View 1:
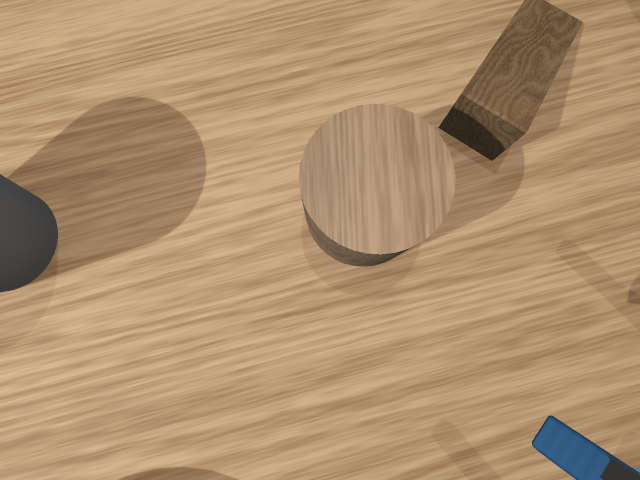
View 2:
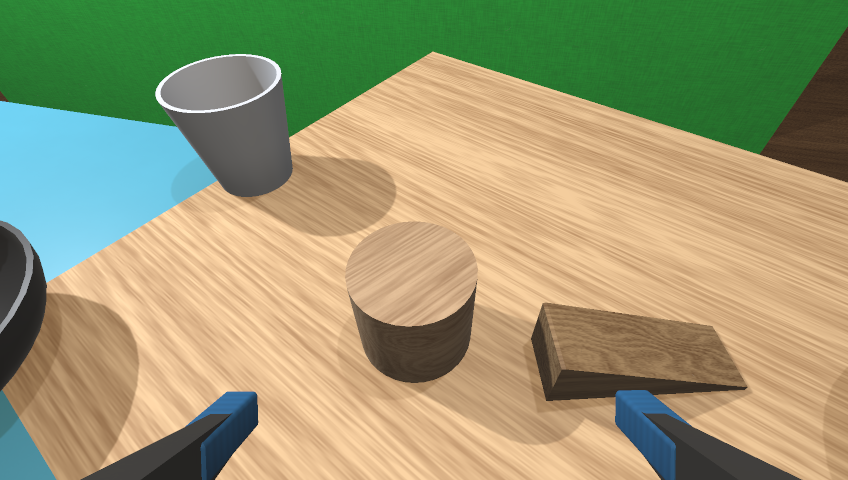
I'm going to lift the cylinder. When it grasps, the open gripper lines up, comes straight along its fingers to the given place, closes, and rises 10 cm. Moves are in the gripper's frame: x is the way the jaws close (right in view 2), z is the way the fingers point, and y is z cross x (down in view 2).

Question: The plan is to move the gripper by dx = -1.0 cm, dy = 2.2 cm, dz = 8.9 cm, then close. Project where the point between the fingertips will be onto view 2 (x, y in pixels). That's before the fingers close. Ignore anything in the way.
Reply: (413, 369)

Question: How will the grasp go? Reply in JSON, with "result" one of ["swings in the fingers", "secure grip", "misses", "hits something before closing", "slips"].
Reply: {"result": "slips"}

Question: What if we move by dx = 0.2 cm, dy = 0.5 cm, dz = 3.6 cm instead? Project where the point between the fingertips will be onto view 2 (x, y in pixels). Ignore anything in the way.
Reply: (439, 376)

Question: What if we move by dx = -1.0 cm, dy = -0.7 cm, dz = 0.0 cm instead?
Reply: (398, 383)

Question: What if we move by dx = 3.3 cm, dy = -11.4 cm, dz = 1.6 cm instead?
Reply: (542, 4)

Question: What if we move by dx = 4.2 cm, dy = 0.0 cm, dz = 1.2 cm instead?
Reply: (574, 390)

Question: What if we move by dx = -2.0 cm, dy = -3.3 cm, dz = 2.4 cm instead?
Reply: (371, 275)

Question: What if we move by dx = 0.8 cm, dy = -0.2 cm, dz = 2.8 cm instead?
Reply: (457, 364)

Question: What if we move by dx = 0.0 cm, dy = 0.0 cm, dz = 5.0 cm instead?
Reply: (434, 351)
